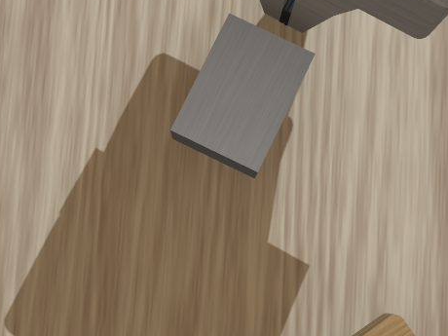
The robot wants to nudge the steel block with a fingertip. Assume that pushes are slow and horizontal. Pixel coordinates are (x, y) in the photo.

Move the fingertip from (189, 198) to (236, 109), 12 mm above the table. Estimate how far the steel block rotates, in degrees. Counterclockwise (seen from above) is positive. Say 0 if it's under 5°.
0
